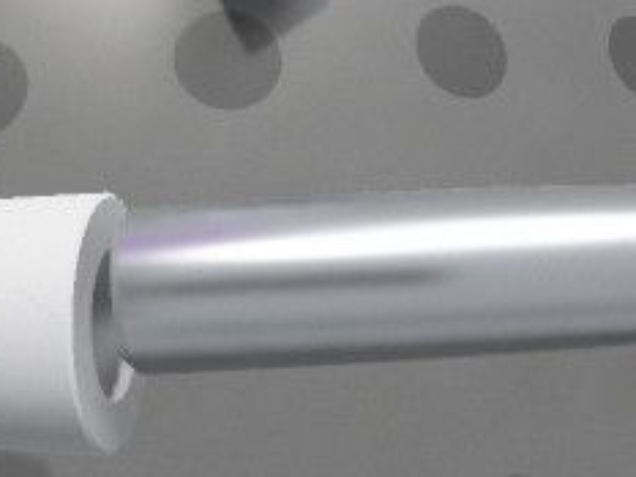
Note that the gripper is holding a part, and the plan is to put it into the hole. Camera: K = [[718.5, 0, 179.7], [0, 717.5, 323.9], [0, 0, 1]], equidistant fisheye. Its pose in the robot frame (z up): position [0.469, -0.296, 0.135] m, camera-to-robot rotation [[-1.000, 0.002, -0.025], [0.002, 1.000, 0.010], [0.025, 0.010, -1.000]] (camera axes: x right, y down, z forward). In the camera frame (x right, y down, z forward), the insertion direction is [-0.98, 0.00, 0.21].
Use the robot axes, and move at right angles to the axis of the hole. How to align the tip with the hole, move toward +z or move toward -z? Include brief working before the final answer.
Move toward the bottom of the picture ≈ 3.1 mm, along [0.00, 1.00, -0.01]
Move away from the viewer ≈ 5.5 mm, along [-0.23, -0.01, -0.97]
z: 3.1 × -0.01 + 5.5 × -0.97 = -5.4 mm
Answer: -z
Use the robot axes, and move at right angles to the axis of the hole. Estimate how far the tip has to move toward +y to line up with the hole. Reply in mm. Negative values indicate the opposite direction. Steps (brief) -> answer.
Move toward the bottom of the picture ≈ 3.1 mm, along [0.00, 1.00, -0.01]
Move away from the viewer ≈ 5.5 mm, along [-0.23, -0.01, -0.97]
y: 3.1 × 1.0 + 5.5 × -0.01 = 3.0 mm
Answer: +3.0
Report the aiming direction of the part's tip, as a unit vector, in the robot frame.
[0.98, 0.06, -0.17]
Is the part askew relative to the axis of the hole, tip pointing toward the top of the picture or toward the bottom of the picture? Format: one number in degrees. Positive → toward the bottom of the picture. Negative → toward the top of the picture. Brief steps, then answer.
Tip at (128, 292)
30 mm back along its center line: (449, 273)
If it were straight, that would be at (454, 291)
The difference has a component of 18.4 px toward the top of the picture
At about 11.01 px/mm, that's 18.4 / 11.01 = 1.7 mm
Its tail end leans asin(1.7 / 30) = 3° that way, so its tip points toward the bottom of the picture
Answer: +3
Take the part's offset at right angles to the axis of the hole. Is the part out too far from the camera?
No
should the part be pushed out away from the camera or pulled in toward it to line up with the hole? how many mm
pushed out away from the camera, 5.5 mm
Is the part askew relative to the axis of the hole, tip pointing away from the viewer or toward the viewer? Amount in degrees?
toward, 4°
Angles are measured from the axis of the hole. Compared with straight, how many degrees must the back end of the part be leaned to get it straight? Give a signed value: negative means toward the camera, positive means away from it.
-4°
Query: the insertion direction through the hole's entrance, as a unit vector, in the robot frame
[0.97, 0.00, -0.23]
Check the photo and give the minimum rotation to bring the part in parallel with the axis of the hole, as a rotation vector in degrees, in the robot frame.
[-1, 4, -3]
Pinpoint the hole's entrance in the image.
(116, 324)
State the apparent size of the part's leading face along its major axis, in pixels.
145 px
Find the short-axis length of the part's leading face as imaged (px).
31 px
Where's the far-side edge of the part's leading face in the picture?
(142, 294)
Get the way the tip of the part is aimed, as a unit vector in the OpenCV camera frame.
[-0.99, 0.06, 0.15]
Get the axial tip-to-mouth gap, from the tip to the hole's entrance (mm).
2.8 mm
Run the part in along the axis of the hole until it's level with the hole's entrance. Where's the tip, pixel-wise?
(99, 293)
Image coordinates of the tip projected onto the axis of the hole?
(143, 324)
